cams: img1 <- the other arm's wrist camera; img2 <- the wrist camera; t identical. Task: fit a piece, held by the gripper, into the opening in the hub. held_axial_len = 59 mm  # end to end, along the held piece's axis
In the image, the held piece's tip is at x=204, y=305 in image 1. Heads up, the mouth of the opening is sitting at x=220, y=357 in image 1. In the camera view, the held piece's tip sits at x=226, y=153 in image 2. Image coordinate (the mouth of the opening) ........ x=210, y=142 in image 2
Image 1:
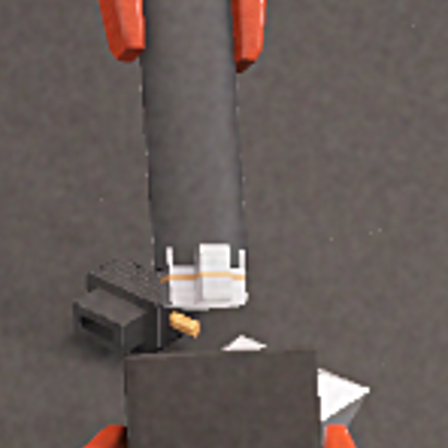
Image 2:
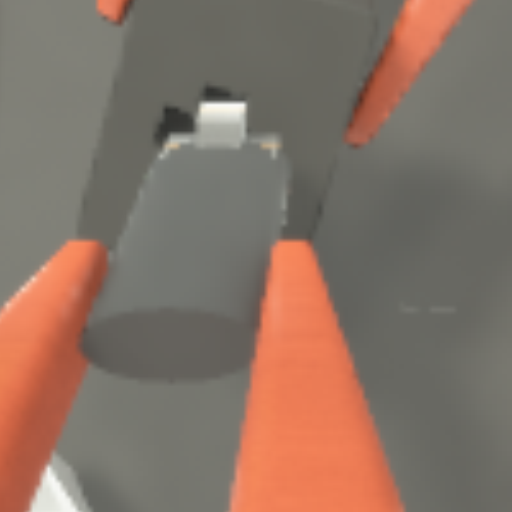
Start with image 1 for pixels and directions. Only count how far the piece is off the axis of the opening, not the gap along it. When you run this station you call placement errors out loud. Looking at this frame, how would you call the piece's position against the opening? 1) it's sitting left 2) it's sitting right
1
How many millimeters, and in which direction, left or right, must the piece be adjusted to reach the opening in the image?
2.1 mm, right
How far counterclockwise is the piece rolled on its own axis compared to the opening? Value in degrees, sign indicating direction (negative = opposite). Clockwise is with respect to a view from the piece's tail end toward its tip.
17
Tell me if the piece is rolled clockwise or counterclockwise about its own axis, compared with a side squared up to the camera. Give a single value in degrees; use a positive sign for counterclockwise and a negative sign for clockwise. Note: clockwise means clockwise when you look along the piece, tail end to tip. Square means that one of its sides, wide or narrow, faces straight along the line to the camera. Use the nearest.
20
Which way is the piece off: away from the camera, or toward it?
toward
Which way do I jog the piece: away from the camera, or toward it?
away
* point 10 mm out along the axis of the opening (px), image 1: x=216, y=298
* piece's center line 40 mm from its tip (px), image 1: x=188, y=64
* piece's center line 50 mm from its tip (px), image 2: x=181, y=308
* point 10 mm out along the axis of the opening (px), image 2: x=203, y=165
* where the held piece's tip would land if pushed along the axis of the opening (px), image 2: x=231, y=133
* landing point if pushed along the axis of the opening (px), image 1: x=208, y=357
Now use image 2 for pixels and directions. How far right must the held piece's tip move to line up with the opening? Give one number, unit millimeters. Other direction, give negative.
-2.2
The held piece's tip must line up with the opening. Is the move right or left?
left
